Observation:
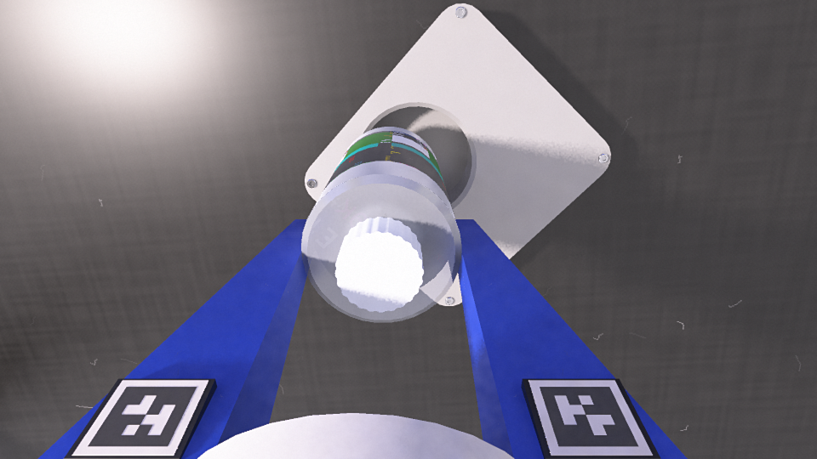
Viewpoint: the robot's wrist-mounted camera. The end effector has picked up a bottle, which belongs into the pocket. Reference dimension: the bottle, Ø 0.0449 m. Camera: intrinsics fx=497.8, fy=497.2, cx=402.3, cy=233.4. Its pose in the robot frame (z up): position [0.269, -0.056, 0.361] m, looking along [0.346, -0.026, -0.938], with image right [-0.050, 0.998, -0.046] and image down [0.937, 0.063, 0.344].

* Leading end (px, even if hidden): (389,175)
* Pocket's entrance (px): (416,164)
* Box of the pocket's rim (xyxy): [360, 107, 471, 217]
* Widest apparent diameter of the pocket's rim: 112 px
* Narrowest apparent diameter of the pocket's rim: 110 px
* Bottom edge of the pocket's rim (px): (415,217)
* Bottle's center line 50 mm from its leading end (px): (386,207)
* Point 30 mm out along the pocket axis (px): (414,180)
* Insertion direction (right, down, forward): [0.05, -0.34, 0.94]
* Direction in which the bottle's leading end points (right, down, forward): [0.00, -0.34, 0.94]
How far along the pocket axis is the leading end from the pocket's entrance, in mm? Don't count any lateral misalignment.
Unclear when looking along the axis: about 0 to 5 mm. A look from the side would help.
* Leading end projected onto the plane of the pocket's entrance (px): (389,175)
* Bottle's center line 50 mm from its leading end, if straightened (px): (379,208)
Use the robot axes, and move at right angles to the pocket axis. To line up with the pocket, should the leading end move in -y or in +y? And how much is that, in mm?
+y, 11.6 mm
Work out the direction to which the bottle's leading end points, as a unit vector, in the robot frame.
[0.01, -0.05, -1.00]
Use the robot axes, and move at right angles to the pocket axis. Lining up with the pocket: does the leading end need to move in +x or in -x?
-x
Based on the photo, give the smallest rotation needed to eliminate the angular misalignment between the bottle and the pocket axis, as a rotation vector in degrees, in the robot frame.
[3, 0, 0]
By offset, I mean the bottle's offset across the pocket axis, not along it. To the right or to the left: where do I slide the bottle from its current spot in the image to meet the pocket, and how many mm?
To the right, 11.9 mm
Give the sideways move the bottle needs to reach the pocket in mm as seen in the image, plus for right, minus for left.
+11.9 mm
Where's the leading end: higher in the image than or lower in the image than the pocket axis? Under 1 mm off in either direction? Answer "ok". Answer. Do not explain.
Lower
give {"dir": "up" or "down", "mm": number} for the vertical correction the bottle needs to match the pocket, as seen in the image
{"dir": "up", "mm": 5.2}
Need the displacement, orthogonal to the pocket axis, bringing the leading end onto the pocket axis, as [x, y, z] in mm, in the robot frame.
[-5.8, 11.6, 0.0]
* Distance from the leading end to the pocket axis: 13.0 mm
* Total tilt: 2.7°
